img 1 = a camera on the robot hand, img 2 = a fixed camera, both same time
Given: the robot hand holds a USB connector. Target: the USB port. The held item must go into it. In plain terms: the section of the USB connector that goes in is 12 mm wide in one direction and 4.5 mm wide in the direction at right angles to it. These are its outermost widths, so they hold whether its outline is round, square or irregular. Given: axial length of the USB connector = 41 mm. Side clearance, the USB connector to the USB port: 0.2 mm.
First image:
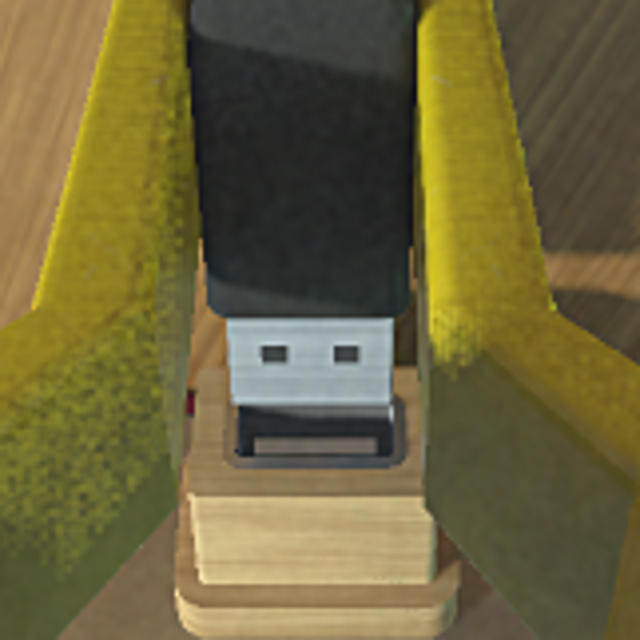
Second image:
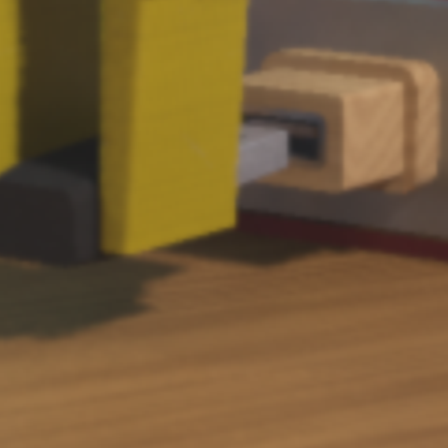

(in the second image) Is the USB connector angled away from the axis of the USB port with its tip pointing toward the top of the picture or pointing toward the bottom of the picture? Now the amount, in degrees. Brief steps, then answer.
Tip at [246, 143]
30 mm back along its center line: [90, 201]
If it were straight, that would be at [88, 181]
The difference has a component of 19.3 px toward the bottom of the picture
At about 9.09 px/mm, that's 19.3 / 9.09 = 2.1 mm
Its back end leans asin(2.1 / 30) = 4° that way, so its tip points toward the top of the picture
Answer: 4° up
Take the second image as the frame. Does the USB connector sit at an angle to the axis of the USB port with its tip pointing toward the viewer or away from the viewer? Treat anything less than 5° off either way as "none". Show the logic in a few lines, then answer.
If it were straight, the USB connector would be seen about 36° from end-on
It's seen about 38° from end-on
Its back end leans 38 - 36 = 2° away from the viewer, so its tip points toward the viewer
Answer: none
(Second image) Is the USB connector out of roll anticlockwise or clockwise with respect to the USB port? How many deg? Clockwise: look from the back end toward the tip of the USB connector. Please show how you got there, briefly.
Across its tip, its midline runs from [245, 125] to [246, 162]
Matched to the USB port, that would run from [245, 125] to [246, 162]
So it's rolled about 0°
Answer: 0°
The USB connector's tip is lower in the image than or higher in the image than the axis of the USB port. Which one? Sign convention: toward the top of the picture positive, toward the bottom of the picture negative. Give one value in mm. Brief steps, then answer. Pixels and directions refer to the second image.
Tip at [246, 143], USB port at [276, 136]
Gap along the axis ≈ 6.5 mm
Pushed straight in, it lands at [277, 136]
Its miss has a component of 0.3 px toward the top of the picture
Scale that way ≈ 8.37 px/mm
Offset = 0.3 / 8.37 = 0.0 mm
Answer: 0.0
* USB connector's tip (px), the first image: [312, 381]
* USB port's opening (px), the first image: [315, 430]
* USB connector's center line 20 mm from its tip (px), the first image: [307, 190]
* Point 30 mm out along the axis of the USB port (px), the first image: [308, 169]
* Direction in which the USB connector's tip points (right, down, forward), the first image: [0.00, 0.80, 0.60]
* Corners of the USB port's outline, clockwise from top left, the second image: [235, 111], [319, 121], [319, 161], [234, 150]
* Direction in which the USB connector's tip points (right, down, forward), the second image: [0.54, -0.21, 0.81]
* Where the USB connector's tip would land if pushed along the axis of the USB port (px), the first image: [313, 431]
